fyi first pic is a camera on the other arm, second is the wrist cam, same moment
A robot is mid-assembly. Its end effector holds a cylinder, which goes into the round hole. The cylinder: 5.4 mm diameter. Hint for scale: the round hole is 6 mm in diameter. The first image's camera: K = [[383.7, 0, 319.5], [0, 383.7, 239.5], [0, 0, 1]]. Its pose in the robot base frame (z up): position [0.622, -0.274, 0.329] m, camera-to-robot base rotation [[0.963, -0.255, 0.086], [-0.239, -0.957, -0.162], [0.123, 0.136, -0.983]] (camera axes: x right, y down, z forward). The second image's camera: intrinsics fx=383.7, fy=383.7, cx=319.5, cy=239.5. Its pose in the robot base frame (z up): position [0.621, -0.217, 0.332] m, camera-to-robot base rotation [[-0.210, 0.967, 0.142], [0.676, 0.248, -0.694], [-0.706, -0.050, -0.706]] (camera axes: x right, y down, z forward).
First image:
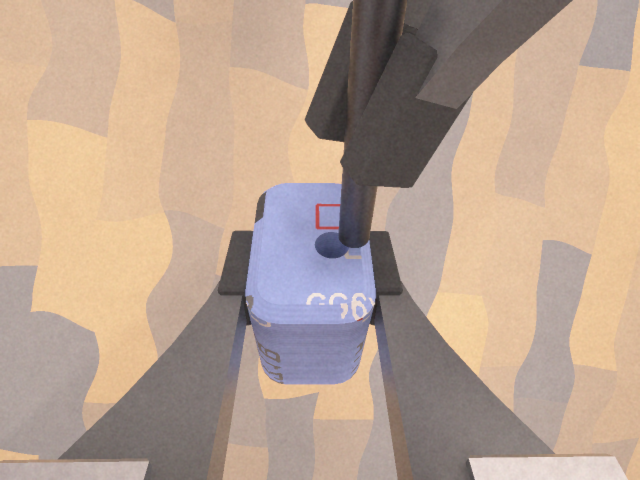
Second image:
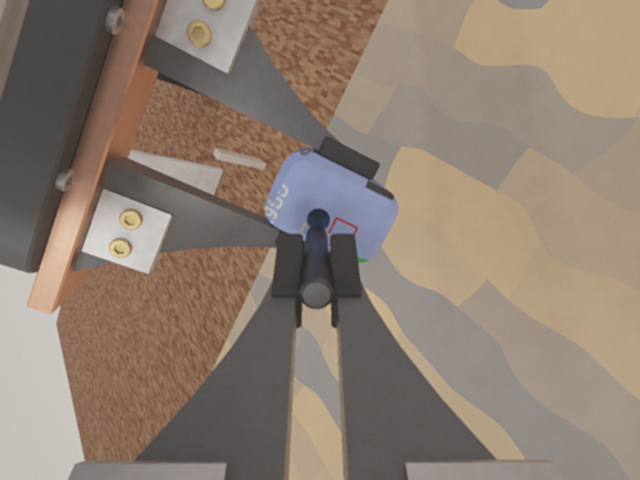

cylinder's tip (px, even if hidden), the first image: (353,238)
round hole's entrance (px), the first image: (331,244)
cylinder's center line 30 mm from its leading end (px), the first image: (372,71)
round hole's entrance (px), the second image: (318,219)
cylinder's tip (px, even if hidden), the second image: (316,235)
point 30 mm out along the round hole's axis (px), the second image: (319,256)
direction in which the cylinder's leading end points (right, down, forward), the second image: [-0.01, -0.25, 0.97]
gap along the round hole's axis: 0.0 cm
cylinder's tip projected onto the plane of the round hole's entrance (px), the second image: (316,235)
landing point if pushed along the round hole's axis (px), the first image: (353,238)
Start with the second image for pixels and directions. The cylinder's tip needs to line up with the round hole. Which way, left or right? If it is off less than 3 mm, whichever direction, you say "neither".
neither
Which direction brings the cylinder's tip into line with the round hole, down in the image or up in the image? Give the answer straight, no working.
up
